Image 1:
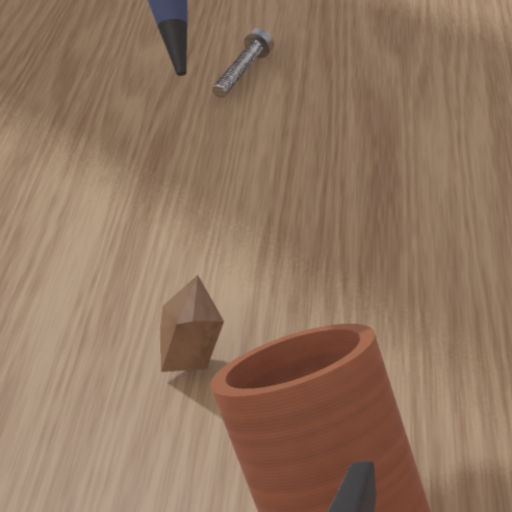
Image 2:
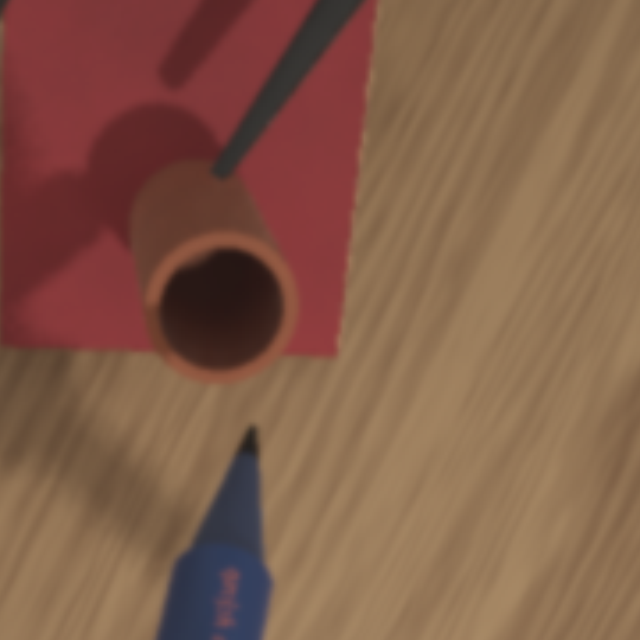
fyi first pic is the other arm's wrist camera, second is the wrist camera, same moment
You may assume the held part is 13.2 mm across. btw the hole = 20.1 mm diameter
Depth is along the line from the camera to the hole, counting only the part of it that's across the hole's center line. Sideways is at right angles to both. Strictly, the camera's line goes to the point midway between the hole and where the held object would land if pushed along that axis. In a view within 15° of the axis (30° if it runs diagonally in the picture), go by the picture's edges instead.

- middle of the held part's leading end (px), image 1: (181, 73)
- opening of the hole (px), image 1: (293, 357)
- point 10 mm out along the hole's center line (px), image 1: (271, 294)
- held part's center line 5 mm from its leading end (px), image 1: (175, 40)
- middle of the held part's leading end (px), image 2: (253, 428)
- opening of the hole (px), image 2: (221, 310)
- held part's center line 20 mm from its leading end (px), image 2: (231, 531)
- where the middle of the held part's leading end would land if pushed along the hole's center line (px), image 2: (225, 341)
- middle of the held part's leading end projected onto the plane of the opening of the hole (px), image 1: (279, 352)
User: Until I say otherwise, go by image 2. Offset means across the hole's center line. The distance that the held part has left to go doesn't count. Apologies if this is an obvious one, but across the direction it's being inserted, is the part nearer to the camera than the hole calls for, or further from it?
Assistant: further
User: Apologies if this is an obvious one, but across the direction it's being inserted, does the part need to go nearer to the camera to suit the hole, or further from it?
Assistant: nearer
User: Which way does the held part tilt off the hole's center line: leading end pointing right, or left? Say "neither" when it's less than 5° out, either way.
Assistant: right
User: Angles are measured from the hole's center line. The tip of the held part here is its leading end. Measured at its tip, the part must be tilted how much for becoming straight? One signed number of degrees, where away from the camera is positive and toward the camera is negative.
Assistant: +19°
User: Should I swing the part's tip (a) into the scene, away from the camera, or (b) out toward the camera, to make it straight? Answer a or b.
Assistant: a
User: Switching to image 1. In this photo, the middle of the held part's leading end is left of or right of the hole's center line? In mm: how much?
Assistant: 2 mm left
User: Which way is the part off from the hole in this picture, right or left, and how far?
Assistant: Left, 2 mm
